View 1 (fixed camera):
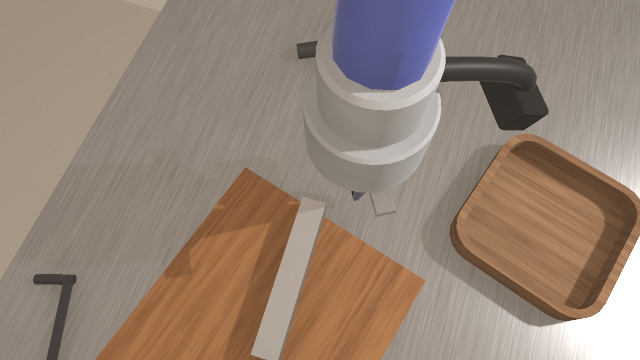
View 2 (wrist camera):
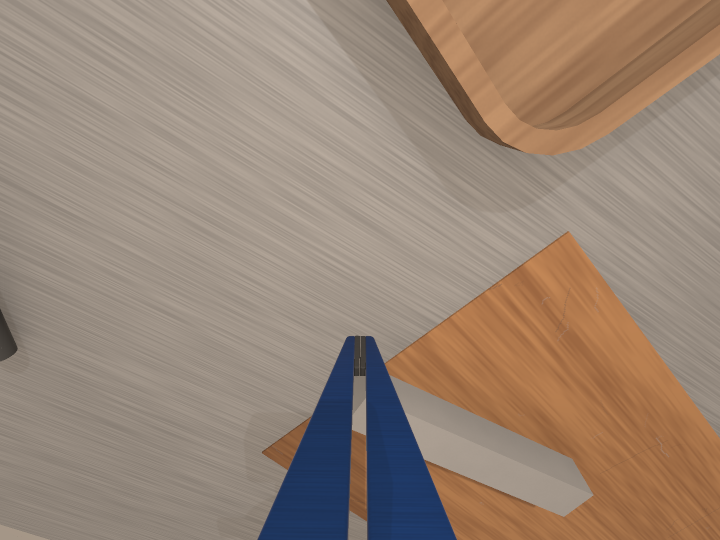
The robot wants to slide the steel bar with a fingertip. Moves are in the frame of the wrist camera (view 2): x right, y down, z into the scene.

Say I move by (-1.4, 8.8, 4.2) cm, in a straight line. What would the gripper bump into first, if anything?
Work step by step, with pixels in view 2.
Path of the gripper's tip: (360, 339) to (335, 483)
Height above the table: 1.6 cm to 1.6 cm
After 2.7 cm, a finger hits the steel bar at (366, 397).
Answer: The steel bar
